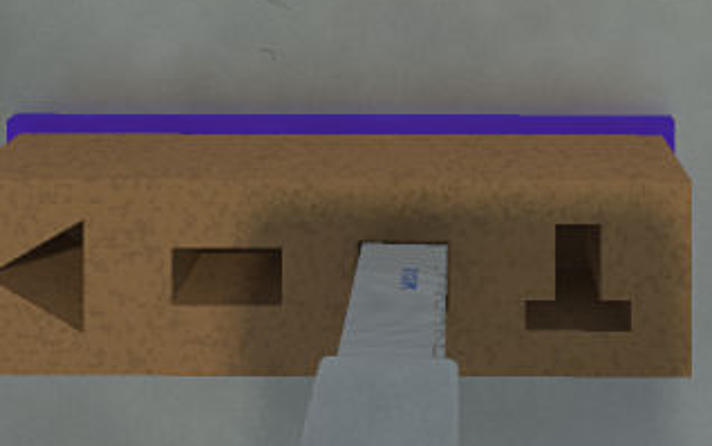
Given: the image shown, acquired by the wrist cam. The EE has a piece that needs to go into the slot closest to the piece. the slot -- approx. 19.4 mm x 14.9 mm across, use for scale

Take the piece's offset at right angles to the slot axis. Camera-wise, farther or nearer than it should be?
Nearer

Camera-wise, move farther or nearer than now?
Farther
